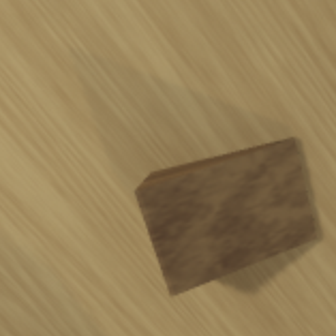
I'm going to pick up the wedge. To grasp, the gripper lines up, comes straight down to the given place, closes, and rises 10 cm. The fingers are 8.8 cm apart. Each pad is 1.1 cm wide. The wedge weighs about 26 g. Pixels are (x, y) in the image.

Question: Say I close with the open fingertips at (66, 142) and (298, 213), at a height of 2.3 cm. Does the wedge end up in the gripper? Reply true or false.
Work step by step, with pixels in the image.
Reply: Way in: clear.
The fingers overlap it by 0.5 cm from their tips.
They meet a corner or a slope.
That's too steep for friction to hold.
Answer: false
